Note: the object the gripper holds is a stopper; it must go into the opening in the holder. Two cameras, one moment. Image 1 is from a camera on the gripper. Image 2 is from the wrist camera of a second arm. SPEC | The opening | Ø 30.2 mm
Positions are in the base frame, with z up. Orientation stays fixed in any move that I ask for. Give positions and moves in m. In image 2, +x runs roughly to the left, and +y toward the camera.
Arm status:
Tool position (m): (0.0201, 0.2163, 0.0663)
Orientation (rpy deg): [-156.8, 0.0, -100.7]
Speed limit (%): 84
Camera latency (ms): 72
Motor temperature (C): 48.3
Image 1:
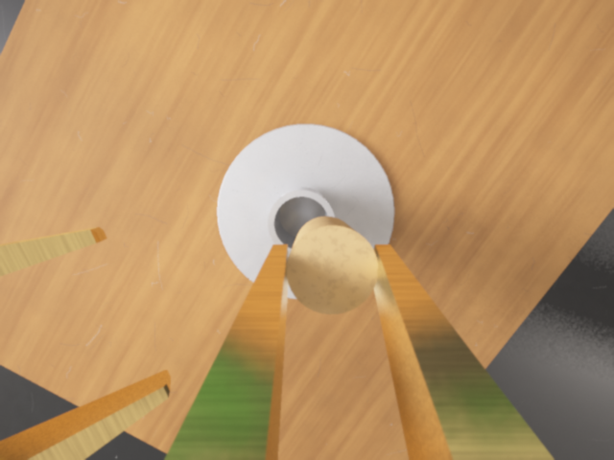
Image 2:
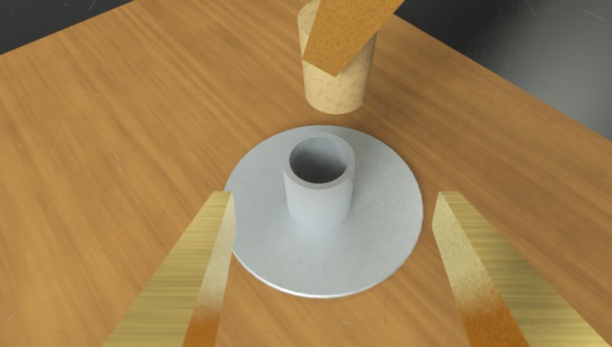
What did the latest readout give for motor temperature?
48.3 C

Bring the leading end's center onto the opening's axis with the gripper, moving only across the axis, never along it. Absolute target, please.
(0.0270, 0.2267, 0.0663)

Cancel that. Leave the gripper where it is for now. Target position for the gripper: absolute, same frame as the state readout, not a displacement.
(0.0201, 0.2163, 0.0663)
